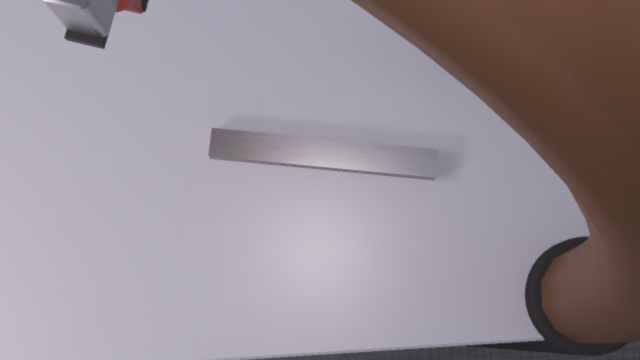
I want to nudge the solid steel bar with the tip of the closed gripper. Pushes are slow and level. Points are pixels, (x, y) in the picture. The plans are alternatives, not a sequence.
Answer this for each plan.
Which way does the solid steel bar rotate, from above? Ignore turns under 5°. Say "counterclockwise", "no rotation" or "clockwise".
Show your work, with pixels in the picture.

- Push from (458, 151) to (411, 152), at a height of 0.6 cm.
Center of mass: (323, 154)
The line of the push goes through the center of mass.
That leaves almost no lever to turn it.
Answer: no rotation

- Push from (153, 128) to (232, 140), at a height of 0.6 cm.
Center of mass: (323, 154)
The line of the push goes through the center of mass.
That leaves almost no lever to turn it.
Answer: no rotation

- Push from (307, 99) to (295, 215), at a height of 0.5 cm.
Center of mass: (323, 154)
Looking along the push, its line passes 1.7 cm right of the center of mass.
Pushing on the right turns it counterclockwise.
Answer: counterclockwise

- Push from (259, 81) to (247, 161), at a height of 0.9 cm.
Center of mass: (323, 154)
Looking along the push, its line passes 5.8 cm right of the center of mass.
Pushing on the right turns it counterclockwise.
Answer: counterclockwise

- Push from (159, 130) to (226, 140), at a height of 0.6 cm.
Center of mass: (323, 154)
The line of the push goes through the center of mass.
That leaves almost no lever to turn it.
Answer: no rotation
